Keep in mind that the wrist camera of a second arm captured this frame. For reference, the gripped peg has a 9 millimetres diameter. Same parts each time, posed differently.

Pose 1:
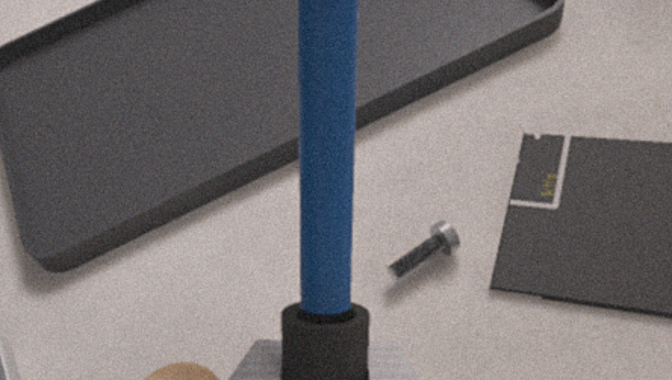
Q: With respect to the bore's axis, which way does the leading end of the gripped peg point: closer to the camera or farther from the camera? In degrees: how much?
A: 0°

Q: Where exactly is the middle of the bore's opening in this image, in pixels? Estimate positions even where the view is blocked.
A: (325, 313)

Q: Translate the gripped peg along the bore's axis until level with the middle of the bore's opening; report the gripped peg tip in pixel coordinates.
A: (325, 312)

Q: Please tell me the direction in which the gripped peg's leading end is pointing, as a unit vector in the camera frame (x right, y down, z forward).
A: [0.00, 0.93, 0.37]

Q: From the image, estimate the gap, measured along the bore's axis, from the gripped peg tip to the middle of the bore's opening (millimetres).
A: 1.3

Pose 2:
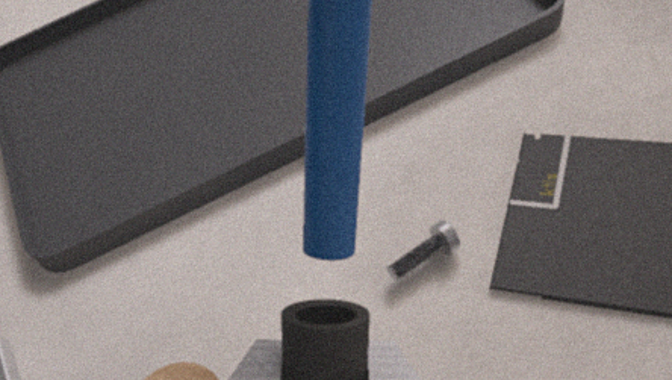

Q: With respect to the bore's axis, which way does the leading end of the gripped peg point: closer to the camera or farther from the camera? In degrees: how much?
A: 7° farther

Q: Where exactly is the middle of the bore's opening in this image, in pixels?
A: (325, 313)

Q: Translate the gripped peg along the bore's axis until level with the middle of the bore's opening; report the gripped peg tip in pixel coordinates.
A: (328, 312)

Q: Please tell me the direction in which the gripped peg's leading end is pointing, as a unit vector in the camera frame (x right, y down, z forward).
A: [-0.03, 0.87, 0.49]

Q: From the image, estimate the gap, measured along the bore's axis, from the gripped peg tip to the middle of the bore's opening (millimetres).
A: 11.2

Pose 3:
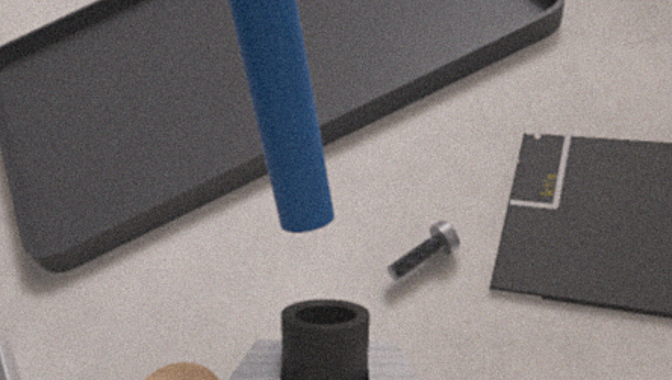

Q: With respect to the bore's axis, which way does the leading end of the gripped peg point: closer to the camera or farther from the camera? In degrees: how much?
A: 12° farther

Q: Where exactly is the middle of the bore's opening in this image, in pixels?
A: (325, 313)

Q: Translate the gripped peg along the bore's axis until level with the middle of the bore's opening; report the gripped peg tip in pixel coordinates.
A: (307, 318)

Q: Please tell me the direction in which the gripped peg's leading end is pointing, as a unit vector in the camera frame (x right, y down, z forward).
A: [0.18, 0.82, 0.55]

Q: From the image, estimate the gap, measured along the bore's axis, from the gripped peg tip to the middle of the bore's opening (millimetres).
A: 17.0

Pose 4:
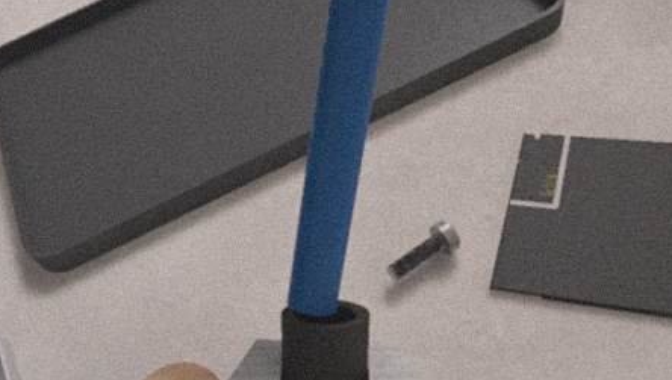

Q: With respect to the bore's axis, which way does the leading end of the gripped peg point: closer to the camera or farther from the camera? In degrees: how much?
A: 2° closer

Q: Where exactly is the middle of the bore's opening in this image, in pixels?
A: (325, 313)

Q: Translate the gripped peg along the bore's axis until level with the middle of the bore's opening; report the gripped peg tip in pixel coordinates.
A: (311, 311)

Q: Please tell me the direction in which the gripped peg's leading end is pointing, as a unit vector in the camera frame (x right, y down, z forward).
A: [-0.15, 0.93, 0.34]

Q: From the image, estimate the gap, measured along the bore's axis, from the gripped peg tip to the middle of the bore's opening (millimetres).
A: 0.8

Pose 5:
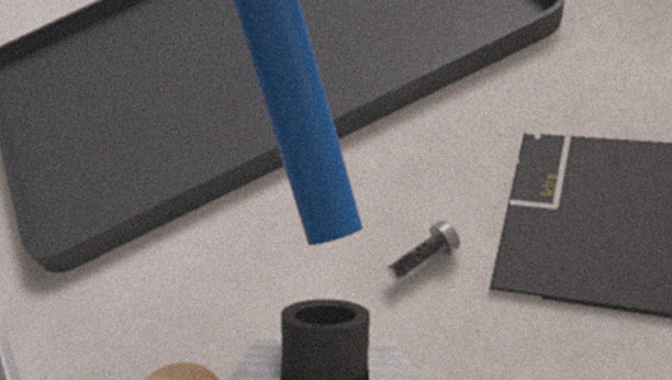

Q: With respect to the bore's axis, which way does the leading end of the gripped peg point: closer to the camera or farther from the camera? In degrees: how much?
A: 5° closer

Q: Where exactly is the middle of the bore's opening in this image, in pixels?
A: (325, 313)

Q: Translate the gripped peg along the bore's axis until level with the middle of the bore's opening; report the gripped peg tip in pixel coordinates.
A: (334, 327)

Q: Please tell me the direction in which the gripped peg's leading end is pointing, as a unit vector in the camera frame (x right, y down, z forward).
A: [0.29, 0.92, 0.27]

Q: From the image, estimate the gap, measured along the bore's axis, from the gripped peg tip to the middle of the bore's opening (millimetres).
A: 15.4

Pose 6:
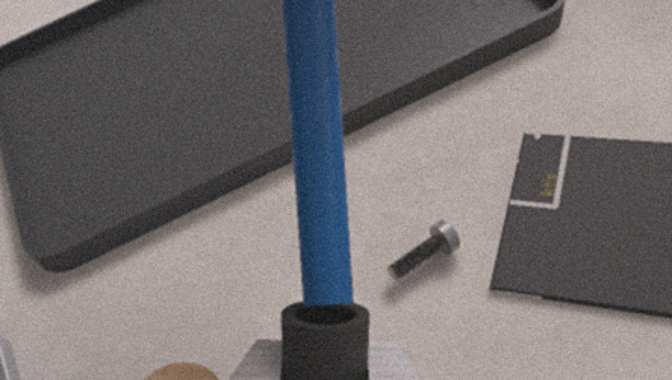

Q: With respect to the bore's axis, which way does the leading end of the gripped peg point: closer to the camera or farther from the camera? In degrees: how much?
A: 19° closer

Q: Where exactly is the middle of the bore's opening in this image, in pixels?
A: (325, 313)

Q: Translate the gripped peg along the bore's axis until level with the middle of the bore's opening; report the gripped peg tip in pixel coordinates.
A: (328, 312)

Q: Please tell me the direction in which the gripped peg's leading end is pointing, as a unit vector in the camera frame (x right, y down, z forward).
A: [0.07, 1.00, 0.06]

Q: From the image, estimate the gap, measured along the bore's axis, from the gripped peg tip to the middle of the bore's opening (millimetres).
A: 1.6

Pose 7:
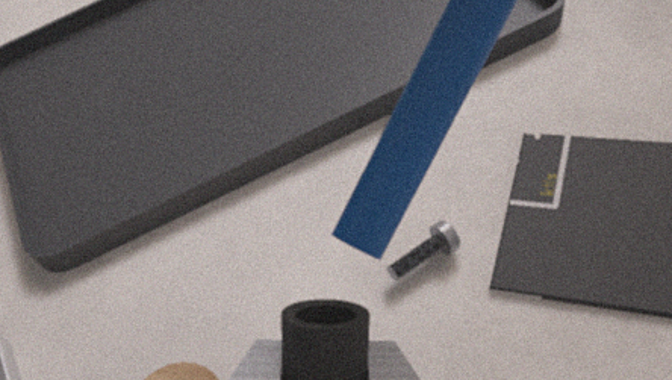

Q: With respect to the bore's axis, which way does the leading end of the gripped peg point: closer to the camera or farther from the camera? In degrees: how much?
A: 9° closer

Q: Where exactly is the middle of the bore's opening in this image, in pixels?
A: (325, 313)

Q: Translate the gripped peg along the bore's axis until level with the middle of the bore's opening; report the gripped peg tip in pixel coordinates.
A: (353, 323)

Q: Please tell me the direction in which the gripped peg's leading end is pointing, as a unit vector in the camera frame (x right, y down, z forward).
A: [-0.45, 0.87, 0.22]

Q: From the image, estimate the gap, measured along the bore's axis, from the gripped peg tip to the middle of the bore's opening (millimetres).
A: 13.2

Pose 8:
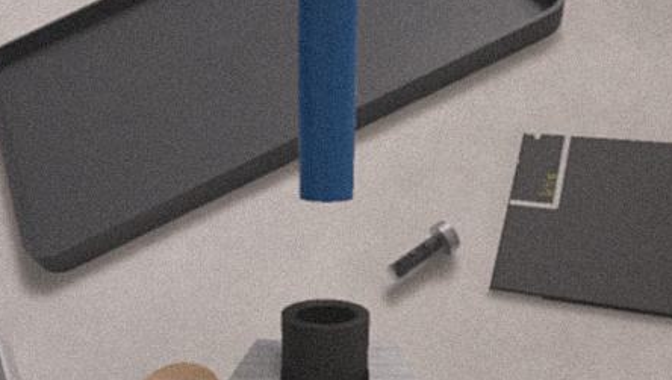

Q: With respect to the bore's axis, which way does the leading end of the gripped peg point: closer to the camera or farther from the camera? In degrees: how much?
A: 0°

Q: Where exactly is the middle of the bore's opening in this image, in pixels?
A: (325, 313)

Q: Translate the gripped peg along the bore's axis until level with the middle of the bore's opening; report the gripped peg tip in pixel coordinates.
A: (325, 313)

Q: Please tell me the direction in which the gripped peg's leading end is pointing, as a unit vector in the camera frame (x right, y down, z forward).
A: [0.00, 0.93, 0.37]

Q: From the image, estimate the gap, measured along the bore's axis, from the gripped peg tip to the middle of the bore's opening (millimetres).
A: 20.2
